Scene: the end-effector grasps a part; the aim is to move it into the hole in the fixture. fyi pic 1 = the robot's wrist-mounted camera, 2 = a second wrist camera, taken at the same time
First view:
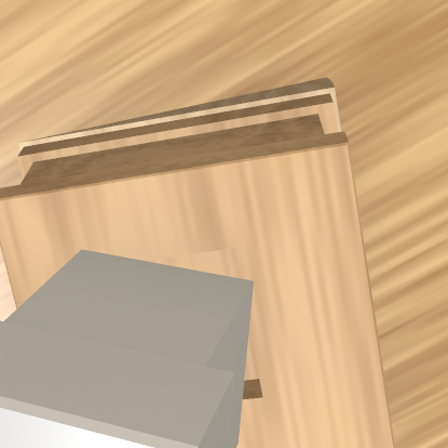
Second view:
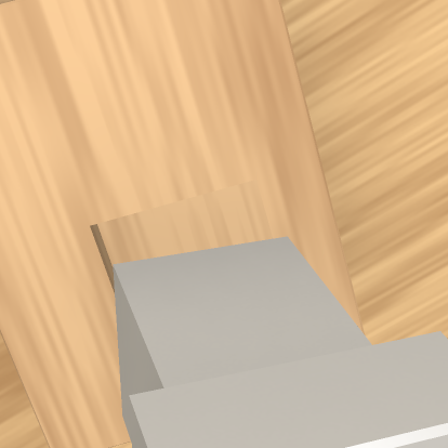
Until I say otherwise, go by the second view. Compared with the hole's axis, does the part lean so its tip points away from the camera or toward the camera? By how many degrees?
toward, 3°
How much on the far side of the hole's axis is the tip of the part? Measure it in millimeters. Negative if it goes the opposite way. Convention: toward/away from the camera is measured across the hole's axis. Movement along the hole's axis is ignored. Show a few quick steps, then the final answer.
The second view: tip at [203, 324], hole at [196, 275]
The first view: tip at [160, 343], hole at [166, 334]
Let g be the gap along the axis, d the offset away from the second view's camera, and s the offset to the right in the second view
s ≈ 0.5 mm
In the second view it looks 9.6 mm out along the axis: 0.47 g + 0.88 d = 9.6
In the first view it looks 2.0 mm out along the axis: 0.47 g - 0.88 d + 0.09 s = 2.0
Solving: g = 12.3 mm, d = 4.3 mm
=> 4.3
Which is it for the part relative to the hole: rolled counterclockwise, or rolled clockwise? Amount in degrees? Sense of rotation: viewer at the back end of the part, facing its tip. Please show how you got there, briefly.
Across its tip, its midline runs from [120, 340] to [281, 310]
Matched to the hole, that would run from [124, 357] to [279, 293]
So it's rolled about 14° clockwise
=> clockwise, 14°
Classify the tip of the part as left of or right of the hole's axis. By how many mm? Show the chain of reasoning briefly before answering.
Tip at [203, 324], hole at [196, 275]
Gap along the axis ≈ 12.3 mm
Pushed straight in, it lands at [200, 294]
Its miss has a component of 2.4 px right
Scale that way ≈ 4.89 px/mm
Offset = 2.4 / 4.89 = 0.5 mm
=> right, 0.5 mm
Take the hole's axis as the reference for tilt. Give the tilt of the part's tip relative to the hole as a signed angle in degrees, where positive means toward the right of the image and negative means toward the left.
-13°
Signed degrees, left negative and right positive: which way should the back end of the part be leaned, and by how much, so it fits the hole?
-13°
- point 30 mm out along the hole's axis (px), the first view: [156, 413]
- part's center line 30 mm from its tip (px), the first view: [108, 418]
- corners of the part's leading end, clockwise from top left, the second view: [116, 265], [282, 238], [280, 377], [125, 410]
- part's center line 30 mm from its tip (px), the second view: [251, 416]
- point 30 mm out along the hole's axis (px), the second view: [203, 355]
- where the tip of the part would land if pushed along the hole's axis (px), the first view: [164, 315]
